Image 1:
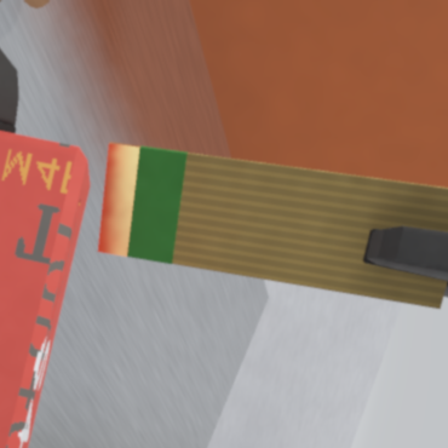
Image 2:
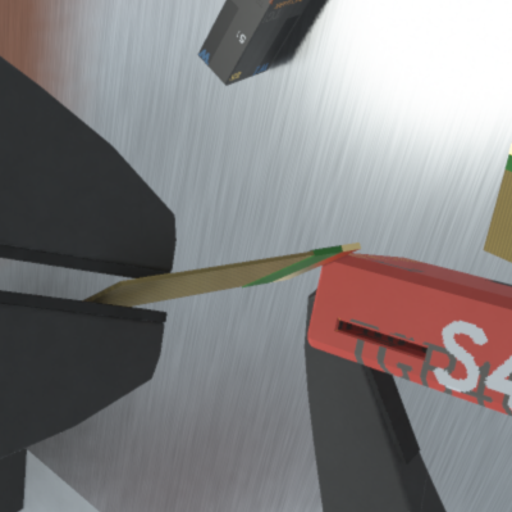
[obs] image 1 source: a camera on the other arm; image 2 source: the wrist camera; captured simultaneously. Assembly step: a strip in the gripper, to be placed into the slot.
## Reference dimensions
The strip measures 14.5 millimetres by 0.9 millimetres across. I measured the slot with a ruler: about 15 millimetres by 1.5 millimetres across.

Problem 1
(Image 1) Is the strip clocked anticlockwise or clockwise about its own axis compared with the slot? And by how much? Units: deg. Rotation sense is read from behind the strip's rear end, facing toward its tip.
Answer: Anticlockwise, 30°
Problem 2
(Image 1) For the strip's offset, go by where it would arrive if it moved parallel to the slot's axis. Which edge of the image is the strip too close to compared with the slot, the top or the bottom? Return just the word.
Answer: top
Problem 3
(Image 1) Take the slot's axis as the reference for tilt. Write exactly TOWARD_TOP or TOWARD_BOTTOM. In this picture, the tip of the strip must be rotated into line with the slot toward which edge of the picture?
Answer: TOWARD_TOP
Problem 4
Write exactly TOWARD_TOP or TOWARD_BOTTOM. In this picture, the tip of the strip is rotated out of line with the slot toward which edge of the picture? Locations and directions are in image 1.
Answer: TOWARD_BOTTOM
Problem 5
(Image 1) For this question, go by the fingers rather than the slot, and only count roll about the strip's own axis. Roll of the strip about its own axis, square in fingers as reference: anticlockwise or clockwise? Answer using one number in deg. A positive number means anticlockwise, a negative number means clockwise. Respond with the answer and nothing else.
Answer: 22
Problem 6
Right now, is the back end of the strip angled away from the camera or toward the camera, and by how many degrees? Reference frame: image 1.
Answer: Toward the camera, 9 degrees
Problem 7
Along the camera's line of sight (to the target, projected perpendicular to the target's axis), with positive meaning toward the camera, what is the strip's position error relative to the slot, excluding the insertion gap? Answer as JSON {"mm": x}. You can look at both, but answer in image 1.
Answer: {"mm": -10.5}
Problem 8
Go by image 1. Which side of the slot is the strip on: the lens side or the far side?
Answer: the far side
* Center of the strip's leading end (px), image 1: (103, 197)
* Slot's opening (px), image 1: (65, 262)
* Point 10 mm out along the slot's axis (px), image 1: (146, 280)
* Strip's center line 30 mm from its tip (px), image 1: (342, 234)
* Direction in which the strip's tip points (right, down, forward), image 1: [-0.94, -0.19, 0.28]
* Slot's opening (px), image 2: (379, 338)
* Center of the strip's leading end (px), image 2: (322, 261)
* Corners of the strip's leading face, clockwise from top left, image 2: (286, 273), (359, 242), (361, 248), (288, 279)
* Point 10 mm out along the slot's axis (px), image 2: (336, 339)
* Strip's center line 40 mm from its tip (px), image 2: (103, 298)
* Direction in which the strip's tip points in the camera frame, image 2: [0.72, -0.17, 0.67]
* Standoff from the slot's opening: 2.1 mm
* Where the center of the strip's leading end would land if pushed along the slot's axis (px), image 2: (331, 262)
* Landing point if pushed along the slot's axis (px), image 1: (88, 194)
